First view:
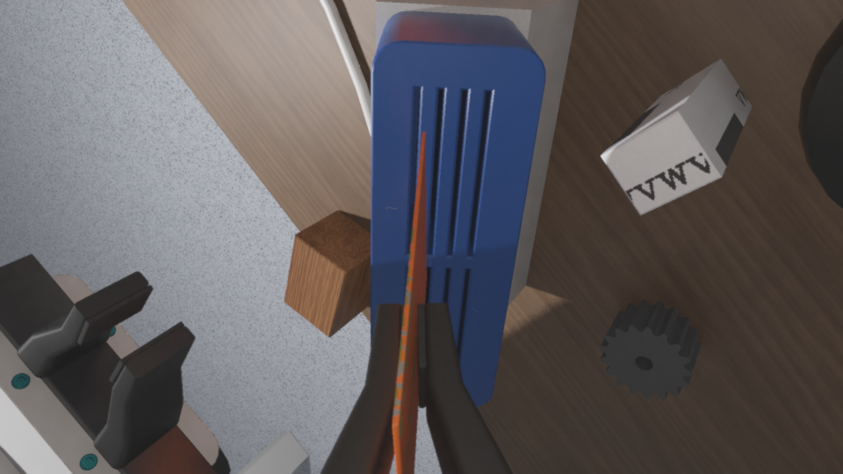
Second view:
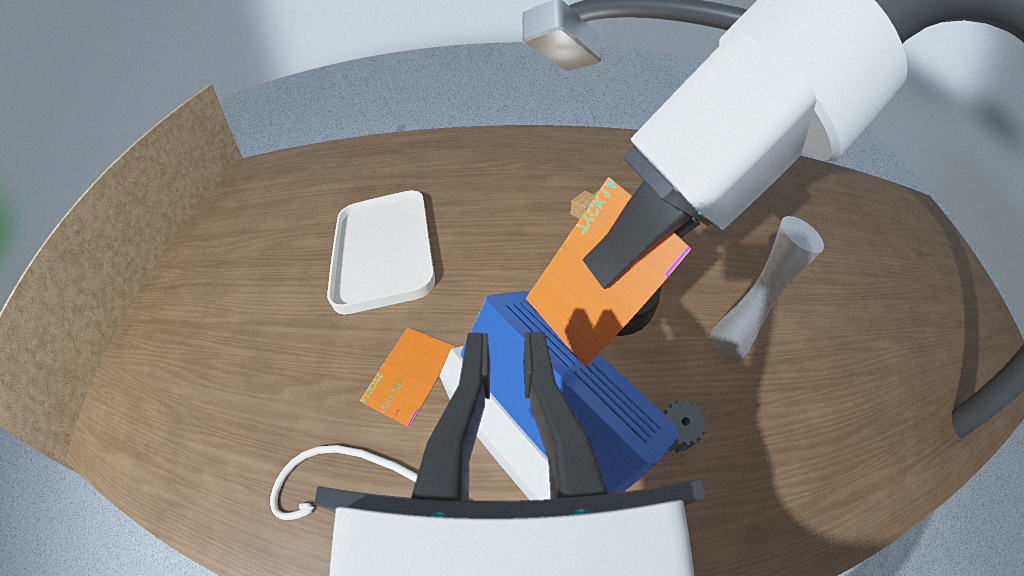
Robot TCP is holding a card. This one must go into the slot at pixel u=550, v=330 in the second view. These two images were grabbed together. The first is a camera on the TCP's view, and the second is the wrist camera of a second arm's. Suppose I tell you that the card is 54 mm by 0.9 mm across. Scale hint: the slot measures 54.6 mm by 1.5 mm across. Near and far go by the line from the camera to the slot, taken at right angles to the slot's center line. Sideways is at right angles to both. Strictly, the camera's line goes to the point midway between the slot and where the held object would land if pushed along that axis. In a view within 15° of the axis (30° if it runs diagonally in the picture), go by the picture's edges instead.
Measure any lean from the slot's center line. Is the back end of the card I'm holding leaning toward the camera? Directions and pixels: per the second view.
Yes.

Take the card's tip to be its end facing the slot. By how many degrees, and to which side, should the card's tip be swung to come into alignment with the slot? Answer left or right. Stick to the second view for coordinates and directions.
6 degrees, right

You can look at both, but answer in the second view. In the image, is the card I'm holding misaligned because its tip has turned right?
No

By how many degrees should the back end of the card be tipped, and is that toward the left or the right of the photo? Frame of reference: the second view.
6°, toward the left.

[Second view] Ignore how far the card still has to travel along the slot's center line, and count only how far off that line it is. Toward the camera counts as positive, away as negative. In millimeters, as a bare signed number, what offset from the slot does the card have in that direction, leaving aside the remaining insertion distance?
11

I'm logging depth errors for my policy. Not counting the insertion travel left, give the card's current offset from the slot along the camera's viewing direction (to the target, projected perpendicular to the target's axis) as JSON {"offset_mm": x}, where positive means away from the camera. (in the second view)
{"offset_mm": -11}

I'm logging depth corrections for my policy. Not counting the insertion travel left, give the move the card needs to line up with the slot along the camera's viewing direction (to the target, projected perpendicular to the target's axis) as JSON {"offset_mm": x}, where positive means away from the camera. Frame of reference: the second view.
{"offset_mm": 11}

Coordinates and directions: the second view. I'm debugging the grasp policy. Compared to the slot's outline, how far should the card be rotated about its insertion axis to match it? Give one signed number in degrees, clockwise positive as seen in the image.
3°
